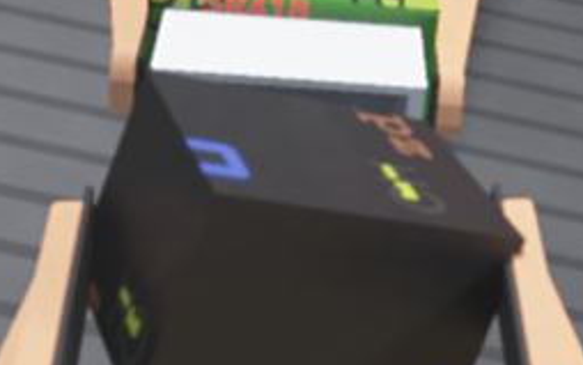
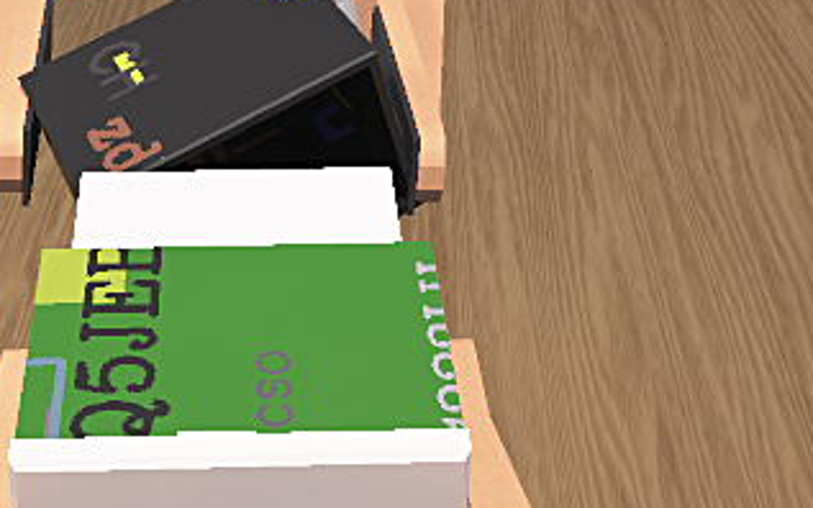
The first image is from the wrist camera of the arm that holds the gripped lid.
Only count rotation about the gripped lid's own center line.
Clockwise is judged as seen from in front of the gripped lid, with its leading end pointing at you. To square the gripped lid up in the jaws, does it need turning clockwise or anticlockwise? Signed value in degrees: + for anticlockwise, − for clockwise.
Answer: -21.1
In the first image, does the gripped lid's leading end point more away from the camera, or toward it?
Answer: Away
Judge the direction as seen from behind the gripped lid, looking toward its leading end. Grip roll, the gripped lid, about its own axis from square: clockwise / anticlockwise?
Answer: Clockwise
